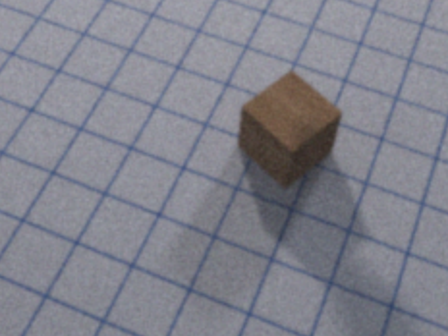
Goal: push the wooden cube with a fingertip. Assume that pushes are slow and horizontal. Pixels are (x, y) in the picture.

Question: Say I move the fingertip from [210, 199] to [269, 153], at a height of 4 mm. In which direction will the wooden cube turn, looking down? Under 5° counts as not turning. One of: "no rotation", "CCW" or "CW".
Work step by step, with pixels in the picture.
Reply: In the picture, it goes mostly right.
The center of mass is at [288, 129]. Projected to the push's height, it's at [286, 140].
The push's line passes through the center of mass.
Pushing right, through the center of mass, slides it with almost no turn.
Answer: no rotation
